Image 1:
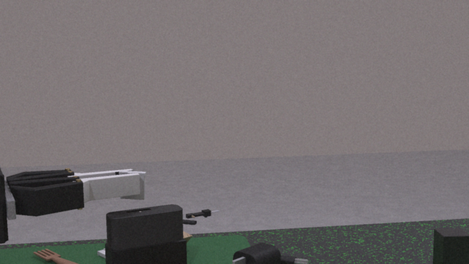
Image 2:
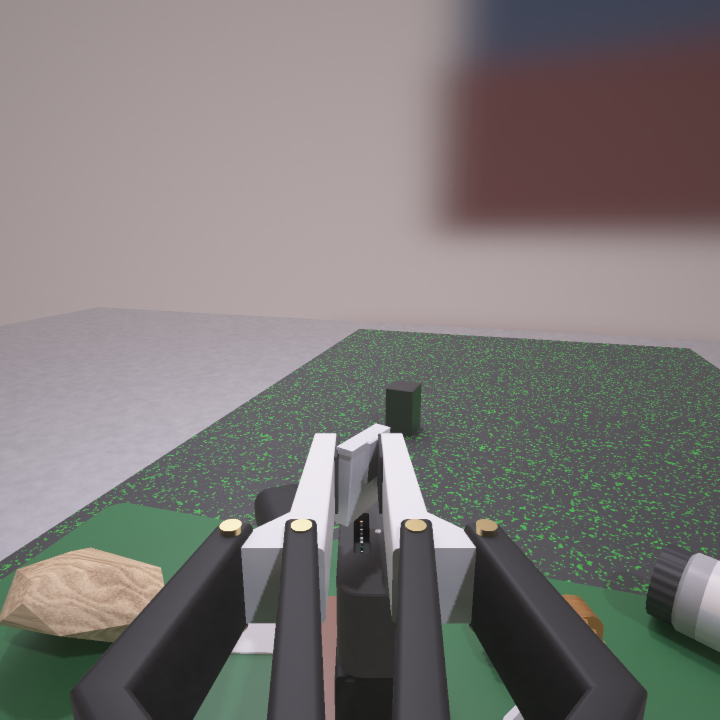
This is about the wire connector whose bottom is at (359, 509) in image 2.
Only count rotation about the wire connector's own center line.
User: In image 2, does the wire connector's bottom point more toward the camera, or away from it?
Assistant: away
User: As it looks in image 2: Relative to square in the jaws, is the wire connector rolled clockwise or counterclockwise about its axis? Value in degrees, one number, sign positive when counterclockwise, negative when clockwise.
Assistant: -31
